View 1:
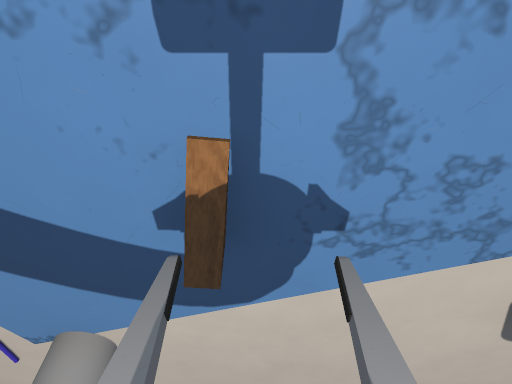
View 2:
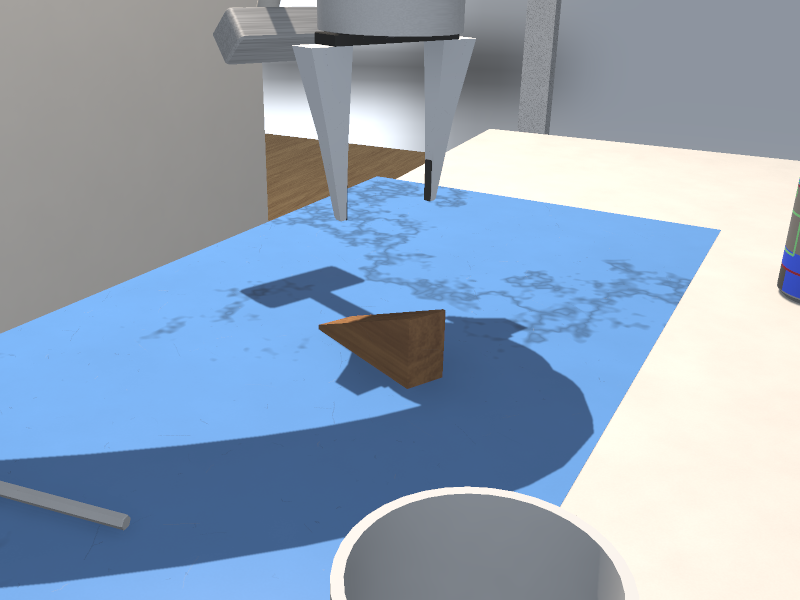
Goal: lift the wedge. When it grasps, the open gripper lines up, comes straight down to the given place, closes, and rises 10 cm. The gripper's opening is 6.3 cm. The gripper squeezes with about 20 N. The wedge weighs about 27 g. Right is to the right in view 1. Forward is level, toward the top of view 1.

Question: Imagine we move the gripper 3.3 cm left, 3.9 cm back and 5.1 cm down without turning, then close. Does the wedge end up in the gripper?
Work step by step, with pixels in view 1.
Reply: Open fingertips: [153, 229] and [254, 230]
Their height above the table: 2.0 cm
Way in: clear.
The fingers overlap it by 0.7 cm from their tips.
Width at the pads: 2.3 cm
Once gripped, the pads press on it about 5° from head-on.
Weight: about 27 g
Center of mass: [206, 225], 0.3 cm horizontally from the middle of where it's gripped
The pads can hold that.
Answer: Yes.

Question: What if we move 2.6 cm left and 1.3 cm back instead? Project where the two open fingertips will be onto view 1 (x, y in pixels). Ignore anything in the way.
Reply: [127, 276] and [270, 277]

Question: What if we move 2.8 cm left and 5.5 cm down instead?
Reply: [150, 175] and [265, 175]

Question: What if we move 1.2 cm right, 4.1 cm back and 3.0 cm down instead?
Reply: [223, 259] and [334, 260]

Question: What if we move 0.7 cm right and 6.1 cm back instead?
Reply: [211, 327] and [328, 328]

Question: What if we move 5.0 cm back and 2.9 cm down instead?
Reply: [204, 270] and [312, 270]

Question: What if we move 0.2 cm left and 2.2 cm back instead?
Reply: [184, 288] and [322, 289]

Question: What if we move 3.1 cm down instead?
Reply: [193, 206] and [323, 207]
